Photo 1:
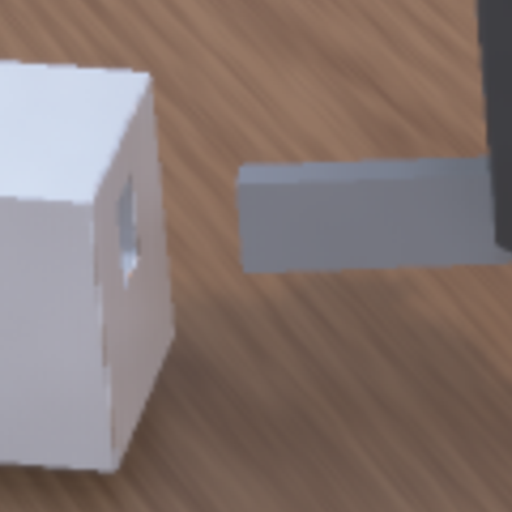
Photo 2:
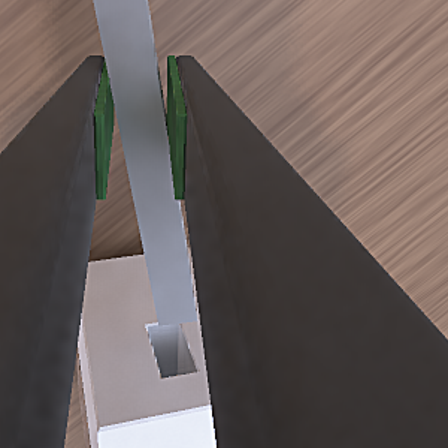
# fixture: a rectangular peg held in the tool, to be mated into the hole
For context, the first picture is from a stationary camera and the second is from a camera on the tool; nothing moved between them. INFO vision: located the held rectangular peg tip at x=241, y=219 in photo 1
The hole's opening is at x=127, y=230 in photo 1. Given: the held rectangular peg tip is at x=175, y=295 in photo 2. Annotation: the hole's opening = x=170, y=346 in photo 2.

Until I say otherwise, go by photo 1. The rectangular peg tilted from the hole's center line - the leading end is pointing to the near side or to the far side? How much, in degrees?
7 deg to the near side
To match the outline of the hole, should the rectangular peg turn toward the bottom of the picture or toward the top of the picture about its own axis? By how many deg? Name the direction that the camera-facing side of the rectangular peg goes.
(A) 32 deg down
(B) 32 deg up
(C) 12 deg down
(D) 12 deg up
C
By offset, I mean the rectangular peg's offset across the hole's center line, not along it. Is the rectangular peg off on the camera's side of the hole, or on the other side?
the camera's side
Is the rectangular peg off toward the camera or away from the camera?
toward the camera
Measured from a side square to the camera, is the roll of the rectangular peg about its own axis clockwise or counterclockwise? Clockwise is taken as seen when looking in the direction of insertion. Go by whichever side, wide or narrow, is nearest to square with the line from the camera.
Counterclockwise
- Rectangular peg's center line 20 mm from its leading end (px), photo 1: x=374, y=214
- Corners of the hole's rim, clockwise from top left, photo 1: x=130, y=175, x=138, y=254, x=124, y=285, x=117, y=205
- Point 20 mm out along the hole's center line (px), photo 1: x=257, y=240
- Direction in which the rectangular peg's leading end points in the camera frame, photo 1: [-1.00, 0.04, -0.07]
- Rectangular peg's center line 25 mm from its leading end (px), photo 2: x=158, y=198
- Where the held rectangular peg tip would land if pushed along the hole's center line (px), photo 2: x=173, y=359
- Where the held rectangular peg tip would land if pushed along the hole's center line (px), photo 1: x=126, y=210
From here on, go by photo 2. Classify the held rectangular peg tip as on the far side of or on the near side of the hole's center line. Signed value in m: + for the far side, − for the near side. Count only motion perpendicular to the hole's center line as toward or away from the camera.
-0.0034
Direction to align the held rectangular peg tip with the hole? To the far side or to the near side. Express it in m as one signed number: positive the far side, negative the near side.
+0.0034
